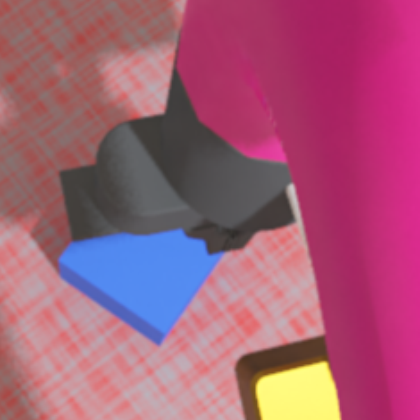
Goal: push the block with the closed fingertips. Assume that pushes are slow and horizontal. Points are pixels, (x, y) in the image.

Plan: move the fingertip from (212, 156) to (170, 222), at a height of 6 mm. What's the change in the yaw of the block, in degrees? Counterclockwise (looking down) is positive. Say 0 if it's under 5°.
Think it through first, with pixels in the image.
In the image, it goes mostly down.
The center of mass is at (147, 253). Projected to the push's height, it's at (145, 260).
The push's line passes through the center of mass.
Pushing down, through the center of mass, slides it with almost no turn.
Answer: 0
